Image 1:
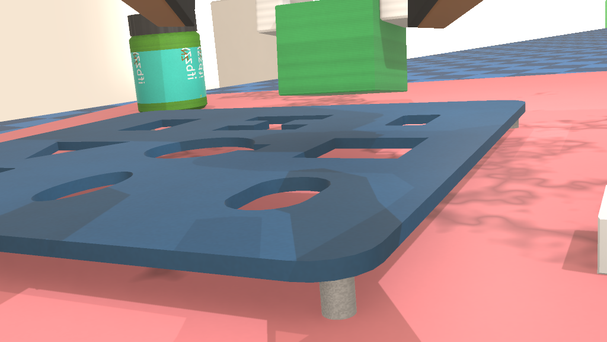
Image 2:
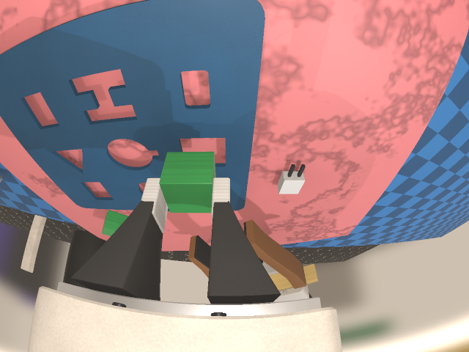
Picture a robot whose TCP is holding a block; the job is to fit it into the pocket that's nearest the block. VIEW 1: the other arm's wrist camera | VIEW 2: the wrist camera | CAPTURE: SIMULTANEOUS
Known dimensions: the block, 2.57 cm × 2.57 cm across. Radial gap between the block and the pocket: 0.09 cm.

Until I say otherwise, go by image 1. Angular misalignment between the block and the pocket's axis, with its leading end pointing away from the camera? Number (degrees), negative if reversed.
-7
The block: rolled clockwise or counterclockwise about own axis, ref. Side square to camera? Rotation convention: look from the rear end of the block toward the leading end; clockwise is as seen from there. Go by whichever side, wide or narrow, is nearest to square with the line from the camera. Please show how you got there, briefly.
Across its leading end, its midline runs from (301, 95) to (392, 91)
Square to the camera, that would run from (296, 95) to (394, 91)
So it's rolled about 22° clockwise
Final answer: Clockwise
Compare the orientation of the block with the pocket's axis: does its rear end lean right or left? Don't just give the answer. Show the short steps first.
Leading end at (345, 93)
20 mm back along its center line: (342, 15)
If it were straight, that would be at (340, 15)
The difference has a component of 2.8 px right
At about 3.91 px/mm, that's 2.8 / 3.91 = 0.7 mm
Its rear end leans asin(0.7 / 20) = 2° that way, so its leading end points left
Final answer: Right
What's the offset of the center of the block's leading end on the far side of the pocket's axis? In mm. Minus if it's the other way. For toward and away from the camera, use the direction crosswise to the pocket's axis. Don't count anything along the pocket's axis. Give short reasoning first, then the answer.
Image 1: leading end at (345, 93), pocket at (362, 147)
Image 2: leading end at (193, 168), pocket at (203, 153)
Let g be the gap along the axis, d the offset away from image 1's camera, and s the offset to the right in image 1
s ≈ -3.5 mm
In image 1 it looks 14.3 mm out along the axis: 0.98 g + 0.18 d = 14.3
In image 2 it looks 8.8 mm out along the axis: 0.76 g - 0.56 d - 0.32 s = 8.8
Solving: g = 13.7 mm, d = 4.9 mm
Final answer: 4.9
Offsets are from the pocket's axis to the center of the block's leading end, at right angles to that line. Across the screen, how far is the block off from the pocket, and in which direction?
3.5 mm to the left
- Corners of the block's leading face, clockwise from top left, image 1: (278, 95), (375, 90), (407, 91), (321, 95)
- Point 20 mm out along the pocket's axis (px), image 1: (357, 69)
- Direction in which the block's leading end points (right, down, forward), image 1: [0.04, 0.99, 0.09]
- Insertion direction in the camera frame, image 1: [0.08, 0.98, 0.21]
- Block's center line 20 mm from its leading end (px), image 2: (189, 195)
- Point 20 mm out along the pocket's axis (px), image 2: (201, 180)
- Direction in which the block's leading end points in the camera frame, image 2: [-0.02, -0.74, 0.67]
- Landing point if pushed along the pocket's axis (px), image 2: (195, 150)
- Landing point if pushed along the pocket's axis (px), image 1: (348, 144)
